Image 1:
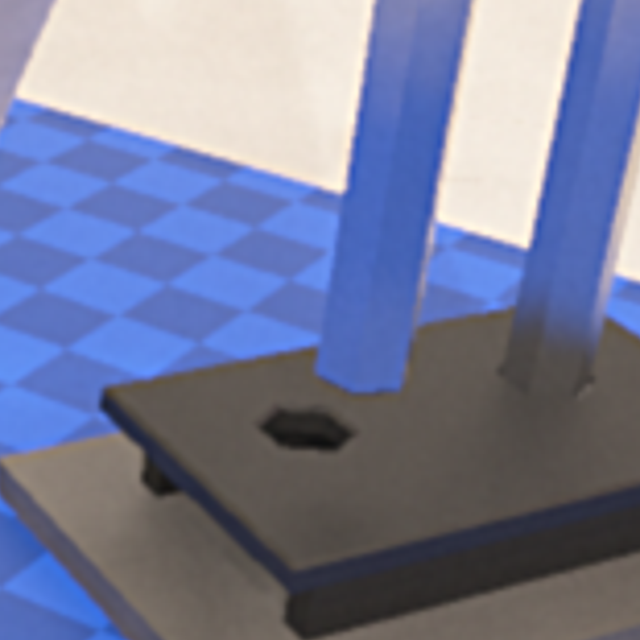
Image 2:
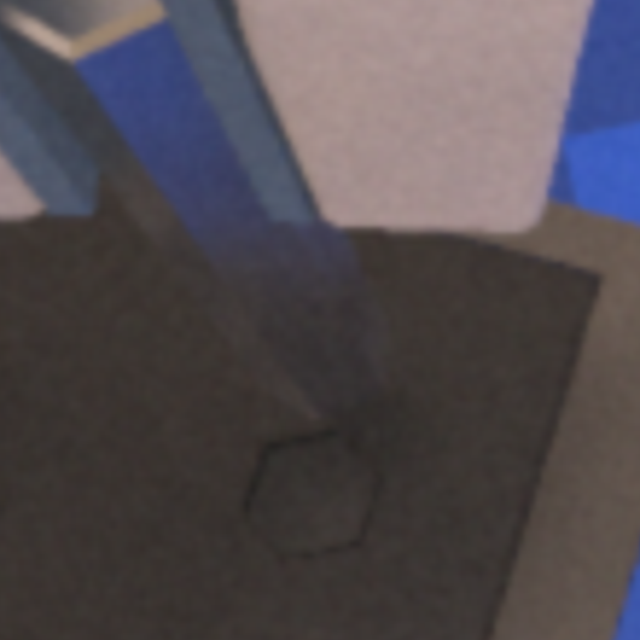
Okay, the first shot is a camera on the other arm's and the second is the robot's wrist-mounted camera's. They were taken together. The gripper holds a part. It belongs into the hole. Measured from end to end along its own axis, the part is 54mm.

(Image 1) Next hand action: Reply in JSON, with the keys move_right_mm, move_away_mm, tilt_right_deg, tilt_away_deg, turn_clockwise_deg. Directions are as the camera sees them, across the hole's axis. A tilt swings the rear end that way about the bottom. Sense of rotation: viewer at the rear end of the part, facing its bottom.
{"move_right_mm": -3.7, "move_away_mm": 5.1, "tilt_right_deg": 0, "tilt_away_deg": 0, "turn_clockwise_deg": 15}
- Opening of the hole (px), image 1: (306, 426)
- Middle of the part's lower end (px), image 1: (361, 376)
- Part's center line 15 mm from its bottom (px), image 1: (392, 192)
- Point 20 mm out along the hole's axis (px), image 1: (340, 196)
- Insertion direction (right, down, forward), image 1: [-0.05, 0.81, 0.58]
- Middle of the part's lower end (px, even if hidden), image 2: (327, 357)
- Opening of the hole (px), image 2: (309, 490)
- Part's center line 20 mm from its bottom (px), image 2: (262, 250)
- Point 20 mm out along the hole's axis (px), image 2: (248, 412)
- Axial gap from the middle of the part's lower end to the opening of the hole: 0.008 m
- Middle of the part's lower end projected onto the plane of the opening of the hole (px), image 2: (346, 390)
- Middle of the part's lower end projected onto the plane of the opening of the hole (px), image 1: (347, 463)

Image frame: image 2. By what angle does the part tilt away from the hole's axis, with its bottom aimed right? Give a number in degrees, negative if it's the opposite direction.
+1
